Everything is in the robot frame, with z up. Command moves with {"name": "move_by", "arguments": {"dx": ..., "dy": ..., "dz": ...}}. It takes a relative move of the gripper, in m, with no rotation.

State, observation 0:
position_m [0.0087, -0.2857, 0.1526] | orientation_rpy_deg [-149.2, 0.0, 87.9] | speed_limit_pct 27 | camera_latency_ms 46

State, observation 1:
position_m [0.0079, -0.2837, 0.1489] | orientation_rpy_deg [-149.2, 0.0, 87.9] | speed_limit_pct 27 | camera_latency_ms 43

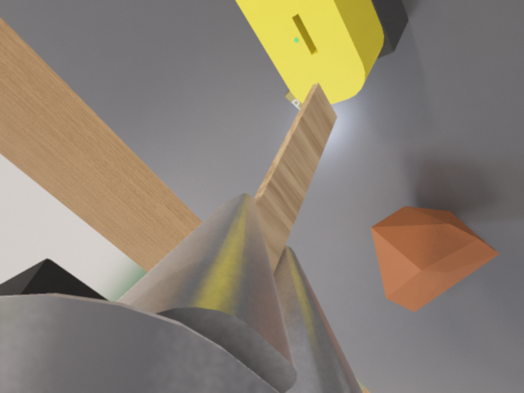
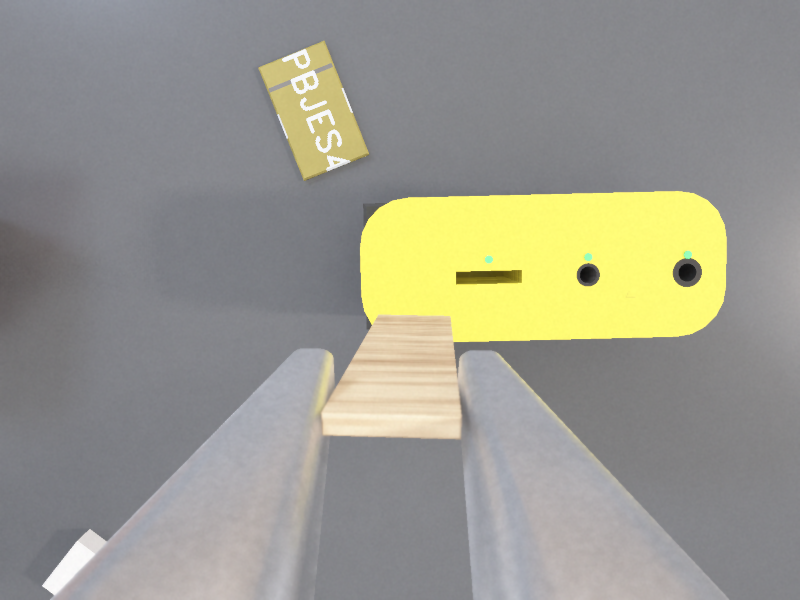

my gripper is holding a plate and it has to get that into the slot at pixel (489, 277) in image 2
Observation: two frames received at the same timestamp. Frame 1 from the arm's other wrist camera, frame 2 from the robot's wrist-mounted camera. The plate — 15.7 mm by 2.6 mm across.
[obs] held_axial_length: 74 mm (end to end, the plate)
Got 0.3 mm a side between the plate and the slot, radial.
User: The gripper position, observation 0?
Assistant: [0.0087, -0.2857, 0.1526]
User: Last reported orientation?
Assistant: [-149.2, 0.0, 87.9]
